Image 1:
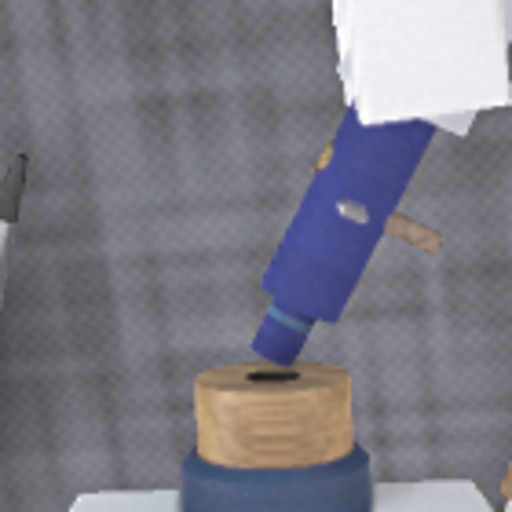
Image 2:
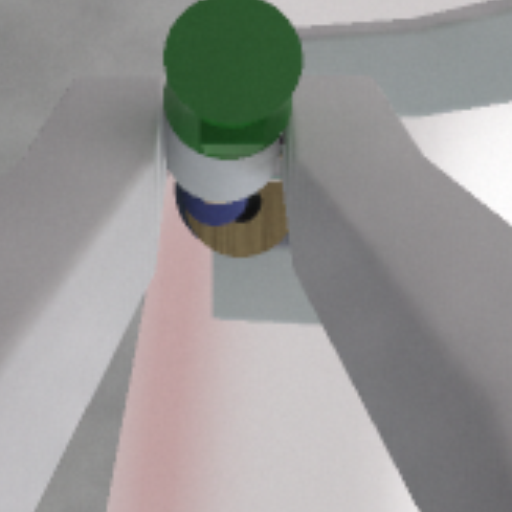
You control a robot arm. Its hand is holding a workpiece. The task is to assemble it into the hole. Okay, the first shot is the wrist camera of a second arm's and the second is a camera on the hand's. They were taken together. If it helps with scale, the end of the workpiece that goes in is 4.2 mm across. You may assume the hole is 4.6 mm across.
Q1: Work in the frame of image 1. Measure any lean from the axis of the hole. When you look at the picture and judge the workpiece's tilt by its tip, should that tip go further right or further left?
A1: The tip should go further right.

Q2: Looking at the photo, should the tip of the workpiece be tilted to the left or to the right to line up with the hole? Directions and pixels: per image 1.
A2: To the right.

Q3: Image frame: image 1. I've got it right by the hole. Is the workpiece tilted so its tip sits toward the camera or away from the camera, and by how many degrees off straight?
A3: Tip away from the camera, 2°

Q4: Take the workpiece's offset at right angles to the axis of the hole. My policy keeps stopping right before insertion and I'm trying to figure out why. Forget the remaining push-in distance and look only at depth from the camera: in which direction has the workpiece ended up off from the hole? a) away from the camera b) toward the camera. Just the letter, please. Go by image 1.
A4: a

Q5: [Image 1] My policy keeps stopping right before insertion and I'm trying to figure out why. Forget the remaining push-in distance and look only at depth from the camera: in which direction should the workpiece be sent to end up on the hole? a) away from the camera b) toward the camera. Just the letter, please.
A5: b
